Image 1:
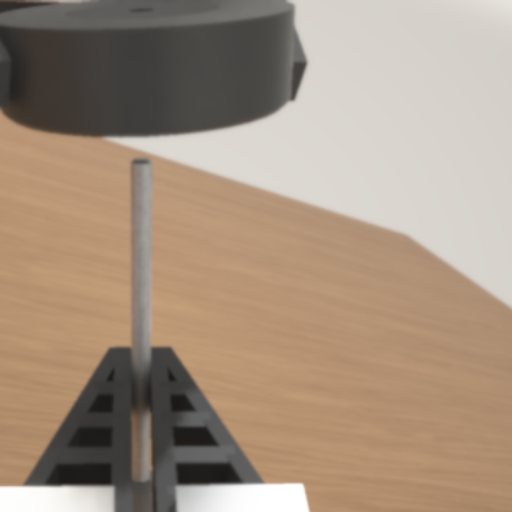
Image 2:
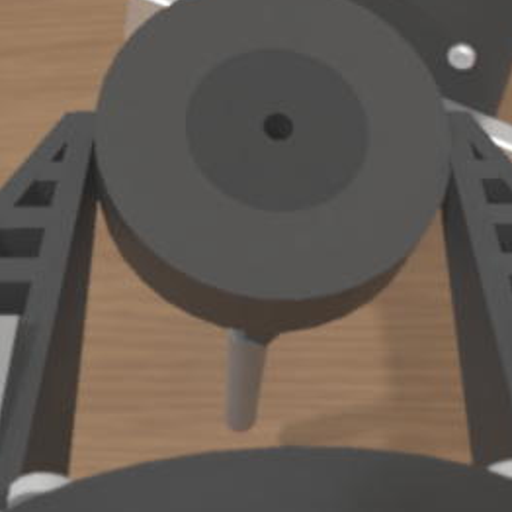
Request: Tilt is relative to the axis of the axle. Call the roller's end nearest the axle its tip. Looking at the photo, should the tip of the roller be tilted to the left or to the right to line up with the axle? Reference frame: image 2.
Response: To the right.

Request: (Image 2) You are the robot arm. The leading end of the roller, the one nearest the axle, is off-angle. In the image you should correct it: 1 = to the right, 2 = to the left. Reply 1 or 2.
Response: 1

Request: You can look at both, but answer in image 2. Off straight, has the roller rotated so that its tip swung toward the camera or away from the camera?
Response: Toward the camera

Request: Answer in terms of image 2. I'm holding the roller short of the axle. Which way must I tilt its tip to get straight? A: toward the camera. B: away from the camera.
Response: B

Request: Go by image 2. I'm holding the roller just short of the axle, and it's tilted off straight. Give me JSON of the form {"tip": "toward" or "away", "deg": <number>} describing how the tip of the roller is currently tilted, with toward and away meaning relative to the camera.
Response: {"tip": "toward", "deg": 3}

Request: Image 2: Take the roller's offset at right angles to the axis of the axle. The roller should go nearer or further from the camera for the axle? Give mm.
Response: Nearer, 1.6 mm.

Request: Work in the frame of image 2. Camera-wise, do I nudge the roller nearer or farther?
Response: nearer

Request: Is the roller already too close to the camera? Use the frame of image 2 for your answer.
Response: No
